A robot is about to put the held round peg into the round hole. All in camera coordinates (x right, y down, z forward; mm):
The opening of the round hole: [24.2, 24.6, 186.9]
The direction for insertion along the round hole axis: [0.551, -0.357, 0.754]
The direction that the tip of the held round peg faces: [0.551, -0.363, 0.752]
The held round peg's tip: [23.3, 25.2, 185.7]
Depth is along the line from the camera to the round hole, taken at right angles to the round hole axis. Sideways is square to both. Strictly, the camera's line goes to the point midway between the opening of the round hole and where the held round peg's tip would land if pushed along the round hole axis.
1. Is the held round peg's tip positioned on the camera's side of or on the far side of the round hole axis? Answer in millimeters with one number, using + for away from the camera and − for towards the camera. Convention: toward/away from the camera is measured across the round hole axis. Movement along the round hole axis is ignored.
0.0
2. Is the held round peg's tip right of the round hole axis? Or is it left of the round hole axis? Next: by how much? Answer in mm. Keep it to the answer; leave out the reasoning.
0.0 mm
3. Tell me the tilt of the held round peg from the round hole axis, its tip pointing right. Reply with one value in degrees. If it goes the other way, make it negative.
0
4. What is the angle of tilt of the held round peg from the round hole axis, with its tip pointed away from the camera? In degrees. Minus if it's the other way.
0
